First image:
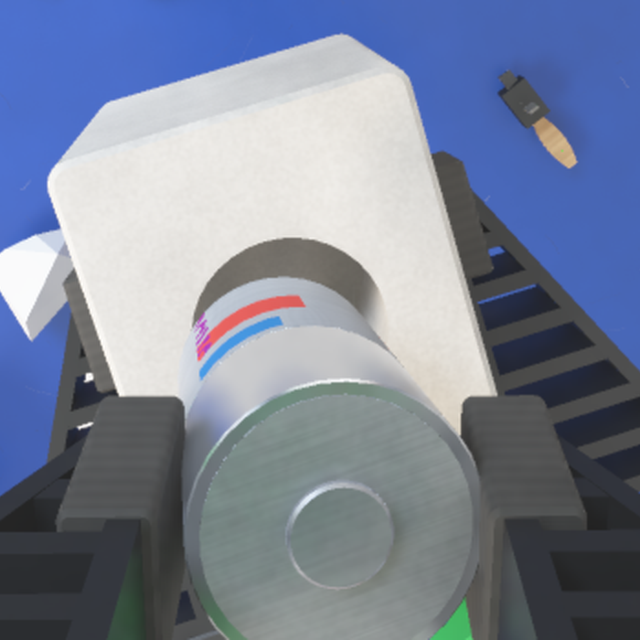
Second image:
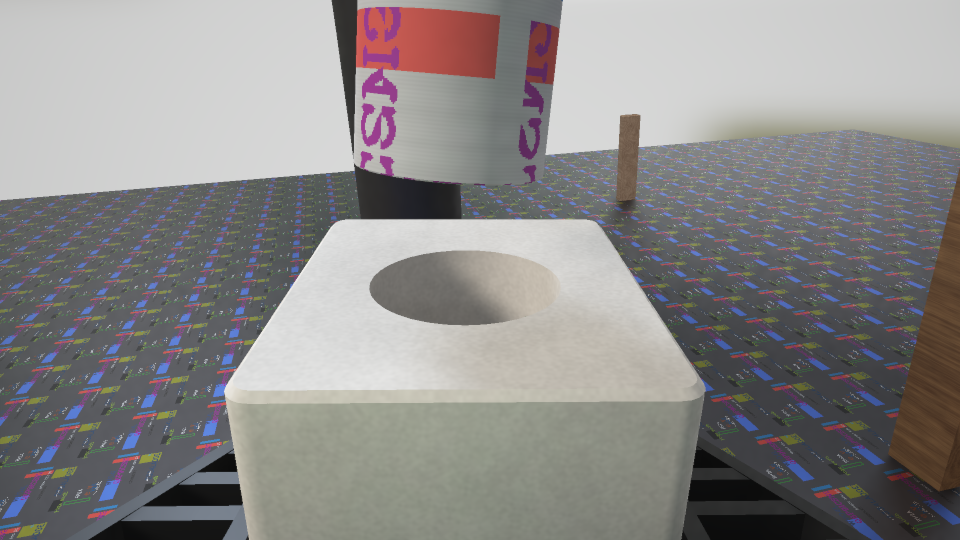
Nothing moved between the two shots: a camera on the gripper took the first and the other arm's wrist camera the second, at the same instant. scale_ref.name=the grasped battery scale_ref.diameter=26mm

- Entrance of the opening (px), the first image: (290, 333)
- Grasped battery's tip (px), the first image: (280, 377)
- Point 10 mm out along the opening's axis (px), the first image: (295, 357)
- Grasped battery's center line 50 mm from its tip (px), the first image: (338, 531)
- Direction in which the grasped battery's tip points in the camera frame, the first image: [-0.16, -0.06, 0.99]
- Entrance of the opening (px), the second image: (465, 282)
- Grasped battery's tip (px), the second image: (449, 170)
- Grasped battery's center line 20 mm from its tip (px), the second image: (459, 15)
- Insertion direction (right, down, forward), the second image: [-0.01, 0.93, 0.37]
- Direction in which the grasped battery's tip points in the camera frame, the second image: [-0.08, 0.95, 0.29]
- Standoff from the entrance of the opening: 16.6 mm
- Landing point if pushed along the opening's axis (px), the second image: (450, 281)
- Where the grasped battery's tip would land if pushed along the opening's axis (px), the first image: (274, 334)
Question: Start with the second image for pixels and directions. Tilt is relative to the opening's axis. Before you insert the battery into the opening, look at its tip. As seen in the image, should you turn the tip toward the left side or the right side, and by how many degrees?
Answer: The right side, 5 degrees
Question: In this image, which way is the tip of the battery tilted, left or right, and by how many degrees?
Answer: Left, 5 degrees
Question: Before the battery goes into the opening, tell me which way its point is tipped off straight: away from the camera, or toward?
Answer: Toward
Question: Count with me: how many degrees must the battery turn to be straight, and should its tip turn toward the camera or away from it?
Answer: 5 degrees, away from the camera.
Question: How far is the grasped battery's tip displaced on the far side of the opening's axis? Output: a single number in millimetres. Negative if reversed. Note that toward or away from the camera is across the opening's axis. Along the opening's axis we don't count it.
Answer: +0.6
